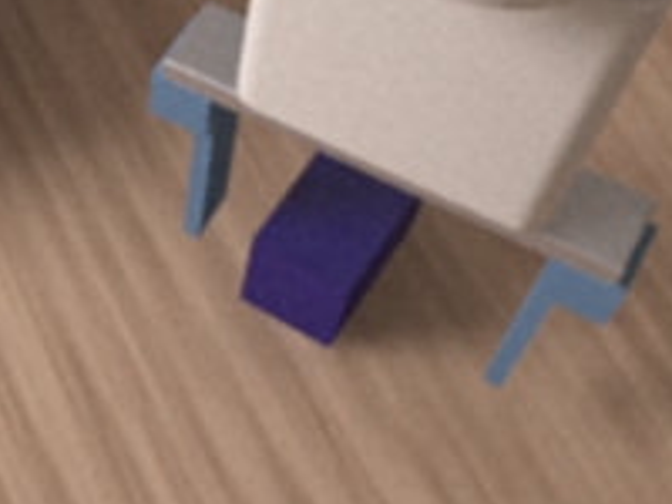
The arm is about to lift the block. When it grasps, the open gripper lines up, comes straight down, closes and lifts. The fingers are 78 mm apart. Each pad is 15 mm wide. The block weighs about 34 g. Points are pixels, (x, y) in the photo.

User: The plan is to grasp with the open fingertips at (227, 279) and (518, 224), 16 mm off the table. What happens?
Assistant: It's held firmly, and lifts cleanly.
